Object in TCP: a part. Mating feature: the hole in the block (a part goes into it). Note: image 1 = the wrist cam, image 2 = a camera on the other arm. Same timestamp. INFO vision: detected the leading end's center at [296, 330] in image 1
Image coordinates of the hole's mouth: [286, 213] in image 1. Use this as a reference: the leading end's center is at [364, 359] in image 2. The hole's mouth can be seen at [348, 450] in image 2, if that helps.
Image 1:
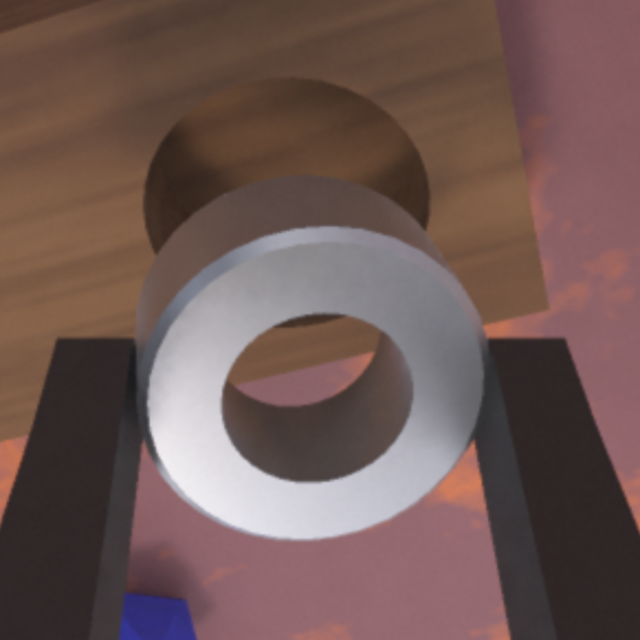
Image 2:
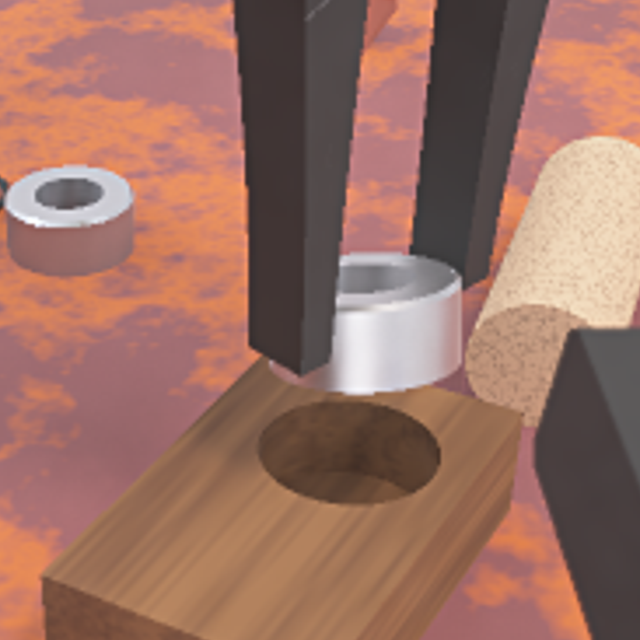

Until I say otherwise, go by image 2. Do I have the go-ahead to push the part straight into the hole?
No. Tilt the part's tail end 5° right and 13° to the near side, pivoting on its leading end. Shift the part 1.7 mm left. Then slide it straight in.
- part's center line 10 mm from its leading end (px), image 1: [310, 377]
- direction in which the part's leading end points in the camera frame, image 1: [-0.12, -0.51, 0.85]
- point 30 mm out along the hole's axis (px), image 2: [358, 307]
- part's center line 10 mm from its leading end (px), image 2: [363, 304]
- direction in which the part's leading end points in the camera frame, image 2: [0.10, 0.92, 0.38]
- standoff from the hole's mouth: 19.8 mm
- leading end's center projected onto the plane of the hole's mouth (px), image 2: [357, 452]
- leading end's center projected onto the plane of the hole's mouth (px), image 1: [293, 225]
